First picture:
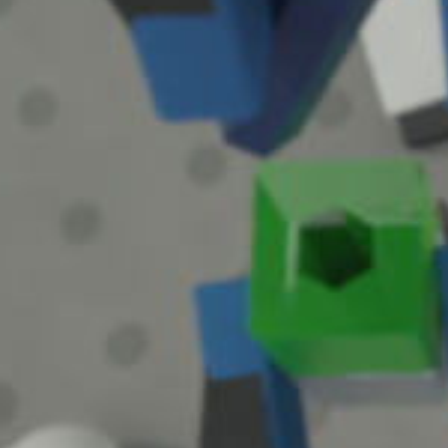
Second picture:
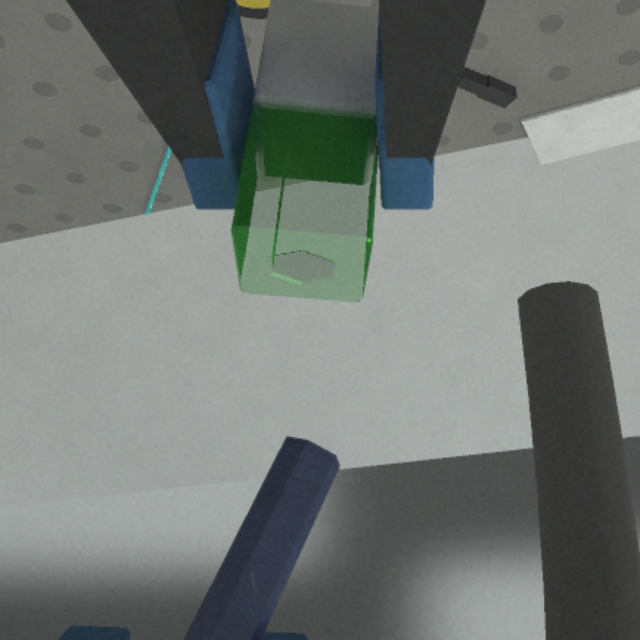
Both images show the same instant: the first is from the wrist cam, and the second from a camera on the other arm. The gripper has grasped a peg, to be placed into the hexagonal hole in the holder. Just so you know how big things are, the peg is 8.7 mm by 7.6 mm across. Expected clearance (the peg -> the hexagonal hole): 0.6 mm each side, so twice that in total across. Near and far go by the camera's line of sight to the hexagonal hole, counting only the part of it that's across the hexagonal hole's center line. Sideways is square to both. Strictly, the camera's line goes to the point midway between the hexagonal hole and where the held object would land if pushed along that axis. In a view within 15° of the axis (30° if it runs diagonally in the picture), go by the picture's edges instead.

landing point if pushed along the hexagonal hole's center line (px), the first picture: [301, 196]
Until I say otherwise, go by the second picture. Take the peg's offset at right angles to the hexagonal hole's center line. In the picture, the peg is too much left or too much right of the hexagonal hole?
Too much right
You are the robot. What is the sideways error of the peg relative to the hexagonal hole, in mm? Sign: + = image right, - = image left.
+4.3 mm
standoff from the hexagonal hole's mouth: 25.0 mm
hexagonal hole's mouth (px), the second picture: [301, 269]
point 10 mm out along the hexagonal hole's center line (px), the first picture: [322, 220]
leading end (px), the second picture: [313, 450]
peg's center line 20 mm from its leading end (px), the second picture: [243, 597]
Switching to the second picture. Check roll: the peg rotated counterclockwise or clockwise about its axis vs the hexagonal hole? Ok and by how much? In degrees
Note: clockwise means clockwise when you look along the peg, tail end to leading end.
counterclockwise, 12 degrees
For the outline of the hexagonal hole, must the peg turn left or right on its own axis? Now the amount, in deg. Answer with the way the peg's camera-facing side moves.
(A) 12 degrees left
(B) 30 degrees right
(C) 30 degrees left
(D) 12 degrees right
D
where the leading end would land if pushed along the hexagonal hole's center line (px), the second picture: [328, 289]
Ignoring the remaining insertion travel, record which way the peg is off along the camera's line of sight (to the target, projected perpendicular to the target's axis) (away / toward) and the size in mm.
Away, 5.9 mm
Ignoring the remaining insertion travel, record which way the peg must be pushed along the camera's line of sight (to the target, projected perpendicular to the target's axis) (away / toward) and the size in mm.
Toward, 5.9 mm
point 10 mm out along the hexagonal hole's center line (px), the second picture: [294, 331]
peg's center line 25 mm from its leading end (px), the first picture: [307, 18]
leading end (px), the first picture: [257, 118]
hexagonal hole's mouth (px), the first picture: [336, 246]
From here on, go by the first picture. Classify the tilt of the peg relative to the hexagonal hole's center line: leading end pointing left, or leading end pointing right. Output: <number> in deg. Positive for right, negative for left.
-18
